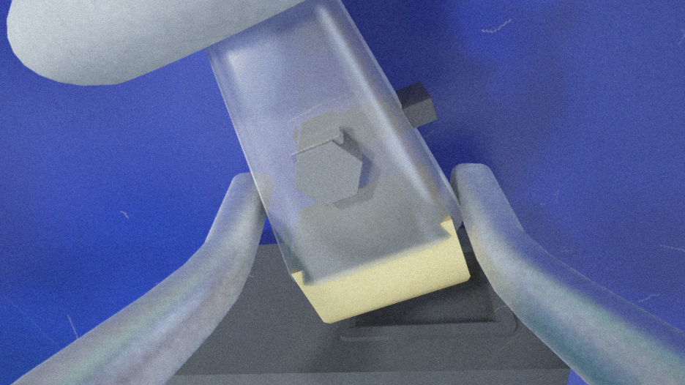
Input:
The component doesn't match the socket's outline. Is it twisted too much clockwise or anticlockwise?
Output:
anticlockwise
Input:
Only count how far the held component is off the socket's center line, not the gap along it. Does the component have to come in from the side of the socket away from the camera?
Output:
No
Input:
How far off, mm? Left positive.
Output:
5 mm
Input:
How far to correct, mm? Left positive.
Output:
-5 mm
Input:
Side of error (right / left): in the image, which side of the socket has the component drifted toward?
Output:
Left
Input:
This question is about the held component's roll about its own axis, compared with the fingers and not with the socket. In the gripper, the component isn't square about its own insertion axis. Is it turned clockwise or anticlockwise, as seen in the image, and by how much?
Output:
anticlockwise, 3°
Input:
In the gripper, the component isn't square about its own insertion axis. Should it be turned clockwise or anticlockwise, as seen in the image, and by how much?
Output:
clockwise, 3°
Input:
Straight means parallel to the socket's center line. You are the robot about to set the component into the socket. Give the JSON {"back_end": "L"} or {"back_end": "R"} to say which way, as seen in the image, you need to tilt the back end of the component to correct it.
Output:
{"back_end": "R"}
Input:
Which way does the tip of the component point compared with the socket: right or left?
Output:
Right
